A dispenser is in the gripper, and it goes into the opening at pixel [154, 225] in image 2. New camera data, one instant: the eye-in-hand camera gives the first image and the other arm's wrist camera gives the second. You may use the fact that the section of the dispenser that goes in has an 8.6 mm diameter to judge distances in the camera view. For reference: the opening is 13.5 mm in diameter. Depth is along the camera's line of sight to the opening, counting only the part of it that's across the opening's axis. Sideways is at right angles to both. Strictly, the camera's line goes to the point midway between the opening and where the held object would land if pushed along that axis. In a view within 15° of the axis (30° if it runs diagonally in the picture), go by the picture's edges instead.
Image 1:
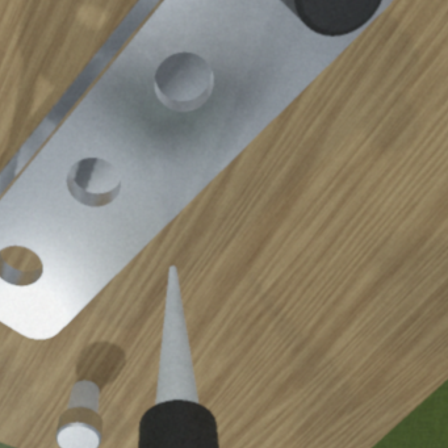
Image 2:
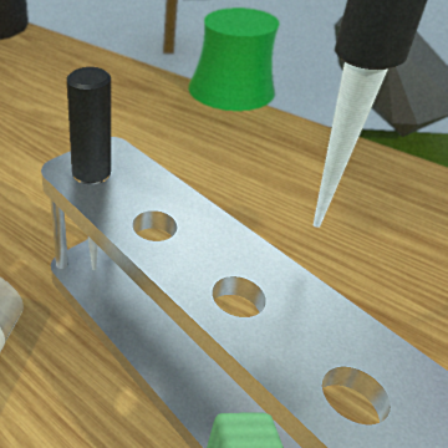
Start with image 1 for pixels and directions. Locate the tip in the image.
(172, 268)
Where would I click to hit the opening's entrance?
(183, 82)
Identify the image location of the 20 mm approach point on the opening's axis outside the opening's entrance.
(187, 111)
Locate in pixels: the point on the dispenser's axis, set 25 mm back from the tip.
(174, 333)
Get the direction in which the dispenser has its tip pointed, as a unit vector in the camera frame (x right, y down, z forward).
[0.00, -0.53, 0.85]
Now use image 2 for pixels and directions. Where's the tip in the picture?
(316, 225)
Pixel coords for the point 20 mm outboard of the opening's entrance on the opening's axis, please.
(157, 174)
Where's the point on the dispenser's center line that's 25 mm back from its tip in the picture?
(339, 150)
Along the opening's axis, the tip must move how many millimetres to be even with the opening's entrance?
11.1 mm
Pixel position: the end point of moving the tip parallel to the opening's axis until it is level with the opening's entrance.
(307, 253)
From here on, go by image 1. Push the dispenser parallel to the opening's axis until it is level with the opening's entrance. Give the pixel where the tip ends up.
(172, 245)
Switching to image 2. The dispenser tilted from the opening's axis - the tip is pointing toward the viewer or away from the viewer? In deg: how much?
0°
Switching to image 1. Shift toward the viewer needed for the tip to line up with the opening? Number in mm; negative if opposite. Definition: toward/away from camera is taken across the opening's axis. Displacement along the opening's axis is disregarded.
42.9
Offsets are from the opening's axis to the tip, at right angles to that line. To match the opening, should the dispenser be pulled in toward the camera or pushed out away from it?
Pulled in
